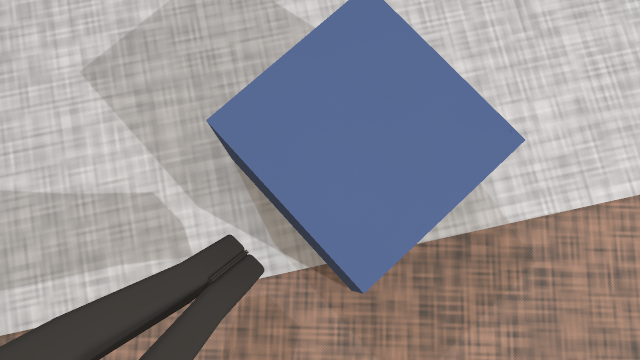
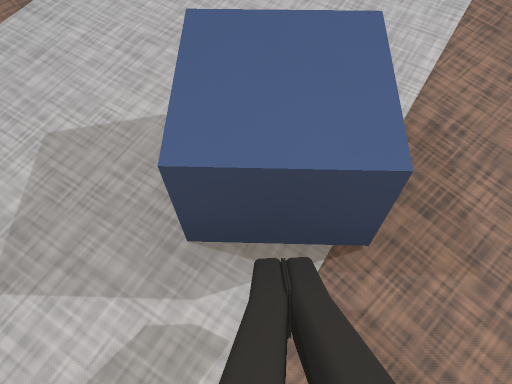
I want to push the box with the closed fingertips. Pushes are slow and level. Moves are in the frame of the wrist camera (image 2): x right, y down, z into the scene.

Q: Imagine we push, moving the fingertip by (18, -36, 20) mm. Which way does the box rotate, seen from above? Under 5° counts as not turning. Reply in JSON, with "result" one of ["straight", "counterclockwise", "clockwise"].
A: {"result": "counterclockwise"}
